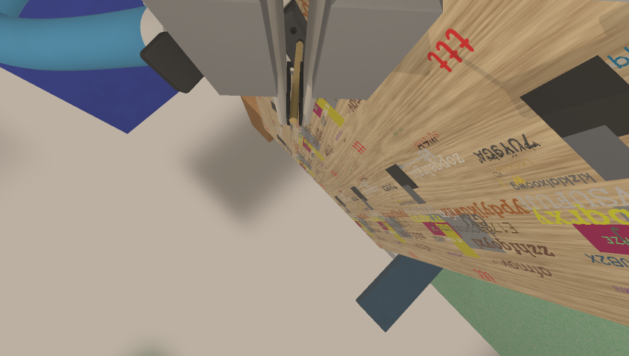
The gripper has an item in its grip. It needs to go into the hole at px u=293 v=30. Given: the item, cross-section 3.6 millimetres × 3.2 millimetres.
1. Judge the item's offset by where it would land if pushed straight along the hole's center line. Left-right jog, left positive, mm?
3.5 mm
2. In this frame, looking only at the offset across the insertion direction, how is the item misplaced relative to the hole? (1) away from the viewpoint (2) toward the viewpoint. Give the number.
2
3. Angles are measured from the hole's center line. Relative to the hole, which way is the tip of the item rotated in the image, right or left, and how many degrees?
Right, 2.8 degrees
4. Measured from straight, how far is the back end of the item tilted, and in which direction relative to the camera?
1.5°, away from the camera
